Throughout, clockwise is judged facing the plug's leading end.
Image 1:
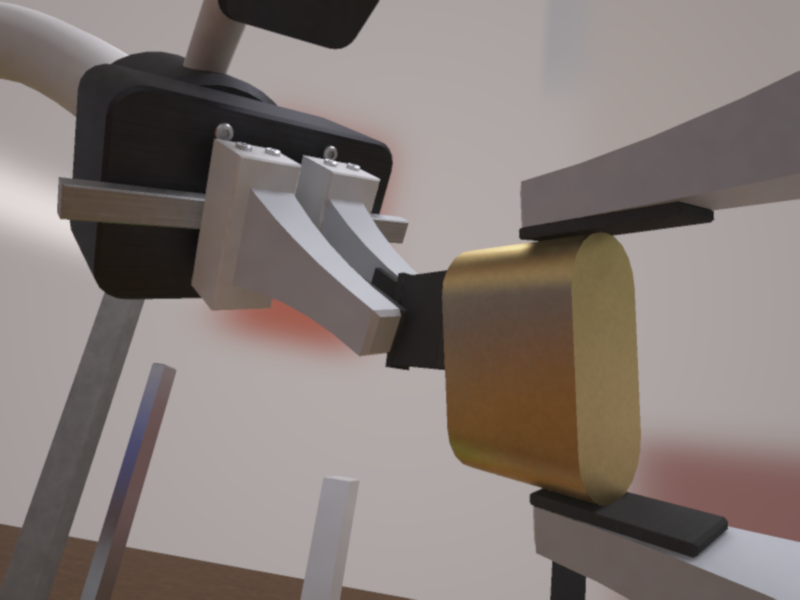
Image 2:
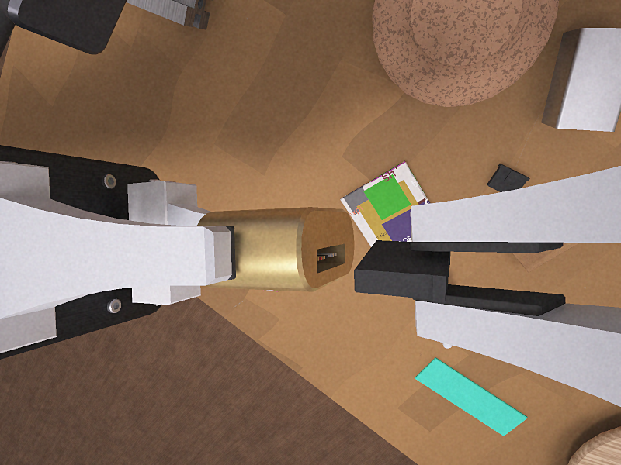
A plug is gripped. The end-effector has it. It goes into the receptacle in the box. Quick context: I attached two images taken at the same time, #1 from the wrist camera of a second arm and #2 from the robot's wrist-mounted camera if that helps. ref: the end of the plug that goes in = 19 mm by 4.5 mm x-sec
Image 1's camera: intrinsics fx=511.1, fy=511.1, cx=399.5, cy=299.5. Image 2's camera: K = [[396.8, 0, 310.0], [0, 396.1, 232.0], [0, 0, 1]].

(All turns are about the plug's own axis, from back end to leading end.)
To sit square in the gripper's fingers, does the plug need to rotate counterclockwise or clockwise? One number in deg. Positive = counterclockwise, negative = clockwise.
13
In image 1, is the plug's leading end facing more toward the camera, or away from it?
Toward
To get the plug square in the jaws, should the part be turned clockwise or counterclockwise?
Counterclockwise
